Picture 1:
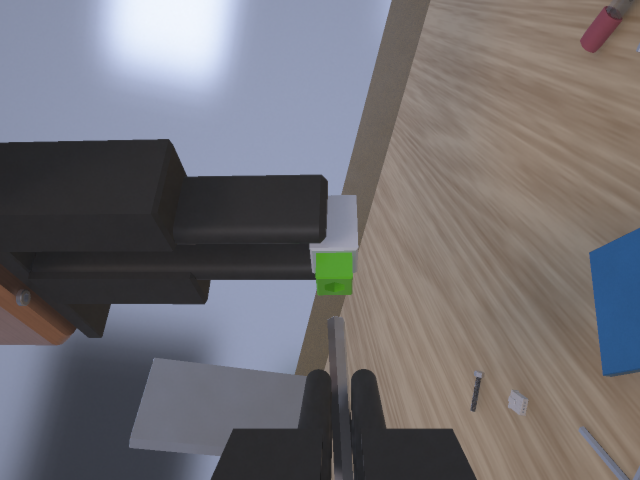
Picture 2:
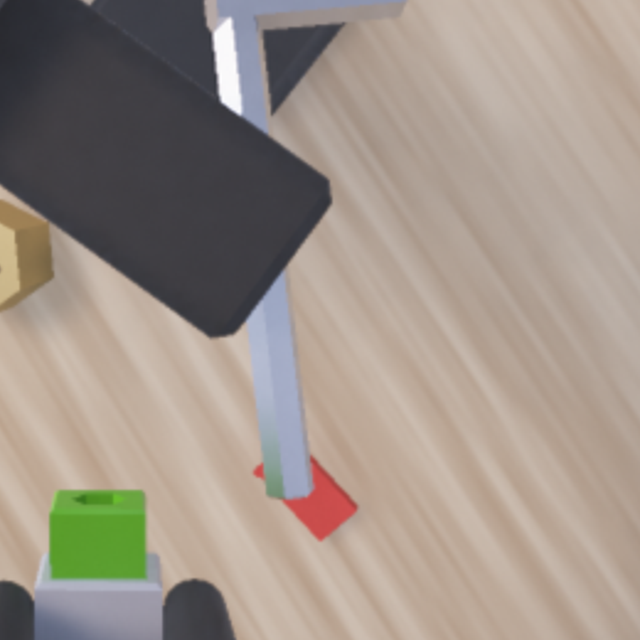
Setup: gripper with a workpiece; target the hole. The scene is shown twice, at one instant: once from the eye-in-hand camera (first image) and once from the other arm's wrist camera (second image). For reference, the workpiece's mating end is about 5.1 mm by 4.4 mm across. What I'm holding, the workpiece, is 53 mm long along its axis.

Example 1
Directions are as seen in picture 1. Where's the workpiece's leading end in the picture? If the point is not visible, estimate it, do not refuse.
(336, 320)
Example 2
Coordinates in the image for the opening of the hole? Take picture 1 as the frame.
(334, 287)
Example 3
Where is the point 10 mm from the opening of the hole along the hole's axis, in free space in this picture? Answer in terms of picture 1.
(334, 325)
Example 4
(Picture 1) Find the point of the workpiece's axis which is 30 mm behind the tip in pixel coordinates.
(342, 428)
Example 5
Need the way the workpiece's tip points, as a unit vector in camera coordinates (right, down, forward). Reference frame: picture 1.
[-0.03, -0.79, 0.61]
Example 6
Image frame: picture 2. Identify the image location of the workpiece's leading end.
(290, 495)
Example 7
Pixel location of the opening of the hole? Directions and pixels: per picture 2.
(98, 499)
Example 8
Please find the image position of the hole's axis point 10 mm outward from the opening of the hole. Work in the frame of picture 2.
(97, 402)
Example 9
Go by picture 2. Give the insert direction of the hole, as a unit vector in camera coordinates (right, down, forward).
[0.01, 1.00, 0.05]
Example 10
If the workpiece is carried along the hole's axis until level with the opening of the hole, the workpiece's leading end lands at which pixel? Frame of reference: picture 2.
(290, 498)
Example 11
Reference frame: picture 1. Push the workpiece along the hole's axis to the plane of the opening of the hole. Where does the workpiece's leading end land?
(336, 318)
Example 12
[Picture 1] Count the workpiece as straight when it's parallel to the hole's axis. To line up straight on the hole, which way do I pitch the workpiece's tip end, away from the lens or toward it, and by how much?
Toward the lens, 6.0°
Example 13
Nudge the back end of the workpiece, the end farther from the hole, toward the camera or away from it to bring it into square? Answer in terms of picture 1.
Away from it
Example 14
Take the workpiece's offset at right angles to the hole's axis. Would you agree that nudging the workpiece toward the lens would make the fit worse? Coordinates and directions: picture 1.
No
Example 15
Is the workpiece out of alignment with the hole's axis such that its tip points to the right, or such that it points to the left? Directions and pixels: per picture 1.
Left
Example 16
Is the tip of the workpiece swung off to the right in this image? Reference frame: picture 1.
No.
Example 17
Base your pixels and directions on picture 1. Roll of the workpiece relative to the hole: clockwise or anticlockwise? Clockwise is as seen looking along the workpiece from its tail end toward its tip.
Anticlockwise
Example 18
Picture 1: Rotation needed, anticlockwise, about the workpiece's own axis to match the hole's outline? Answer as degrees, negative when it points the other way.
-11.6
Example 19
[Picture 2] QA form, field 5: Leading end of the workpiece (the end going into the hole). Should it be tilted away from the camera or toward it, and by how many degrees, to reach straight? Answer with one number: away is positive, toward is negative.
2.1°
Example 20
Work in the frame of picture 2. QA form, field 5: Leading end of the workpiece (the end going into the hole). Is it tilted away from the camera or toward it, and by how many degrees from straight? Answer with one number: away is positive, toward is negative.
-2.1°
